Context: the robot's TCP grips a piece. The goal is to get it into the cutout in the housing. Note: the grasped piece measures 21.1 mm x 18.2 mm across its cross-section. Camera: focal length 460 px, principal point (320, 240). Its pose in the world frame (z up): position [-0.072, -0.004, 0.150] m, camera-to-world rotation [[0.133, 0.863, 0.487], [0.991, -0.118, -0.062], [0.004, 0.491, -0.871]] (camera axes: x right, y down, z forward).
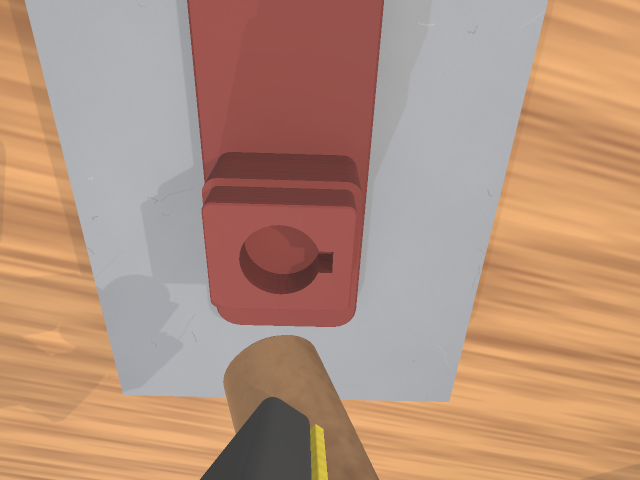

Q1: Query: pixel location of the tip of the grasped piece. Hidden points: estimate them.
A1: (270, 366)
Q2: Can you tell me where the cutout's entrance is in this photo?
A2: (279, 261)
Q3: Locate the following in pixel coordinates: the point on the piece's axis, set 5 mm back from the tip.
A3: (278, 387)
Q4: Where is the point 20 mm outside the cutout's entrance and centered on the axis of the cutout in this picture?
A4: (272, 314)
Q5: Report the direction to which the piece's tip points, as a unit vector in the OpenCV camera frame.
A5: [-0.36, -0.54, 0.76]
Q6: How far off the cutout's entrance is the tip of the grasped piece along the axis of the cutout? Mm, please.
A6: 29.5 mm
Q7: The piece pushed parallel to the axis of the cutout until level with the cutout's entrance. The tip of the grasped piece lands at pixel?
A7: (281, 278)
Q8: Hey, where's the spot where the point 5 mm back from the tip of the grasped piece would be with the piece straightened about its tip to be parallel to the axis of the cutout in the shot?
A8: (268, 387)
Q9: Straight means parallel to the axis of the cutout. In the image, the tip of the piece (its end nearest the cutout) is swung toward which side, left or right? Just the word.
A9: left
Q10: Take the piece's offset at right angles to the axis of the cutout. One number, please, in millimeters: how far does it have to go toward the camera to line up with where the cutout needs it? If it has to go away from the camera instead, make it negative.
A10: +4.8 mm
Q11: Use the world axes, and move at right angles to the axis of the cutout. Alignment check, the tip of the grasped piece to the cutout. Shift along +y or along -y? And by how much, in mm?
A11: +y, 0.5 mm
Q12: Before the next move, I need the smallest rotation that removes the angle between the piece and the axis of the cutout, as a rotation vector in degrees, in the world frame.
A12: [20, -8, 0]
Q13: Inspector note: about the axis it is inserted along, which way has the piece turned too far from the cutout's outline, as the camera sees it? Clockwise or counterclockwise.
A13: clockwise
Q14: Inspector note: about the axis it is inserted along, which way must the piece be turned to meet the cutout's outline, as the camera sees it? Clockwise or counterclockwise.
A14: counterclockwise
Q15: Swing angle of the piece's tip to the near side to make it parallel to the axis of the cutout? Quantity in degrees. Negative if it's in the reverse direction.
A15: -3
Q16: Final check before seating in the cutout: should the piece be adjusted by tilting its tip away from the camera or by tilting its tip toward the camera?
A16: It should be adjusted by tilting its tip 3° away from the camera.
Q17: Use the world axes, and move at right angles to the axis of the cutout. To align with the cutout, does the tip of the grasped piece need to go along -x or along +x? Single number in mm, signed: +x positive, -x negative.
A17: -4.9
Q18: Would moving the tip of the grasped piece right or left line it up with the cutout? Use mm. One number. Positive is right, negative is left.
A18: -0.9
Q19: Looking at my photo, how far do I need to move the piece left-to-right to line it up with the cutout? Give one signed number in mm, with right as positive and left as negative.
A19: -0.9 mm
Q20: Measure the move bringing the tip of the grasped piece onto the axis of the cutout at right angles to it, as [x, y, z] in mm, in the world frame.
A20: [-4.9, 0.5, 0.0]
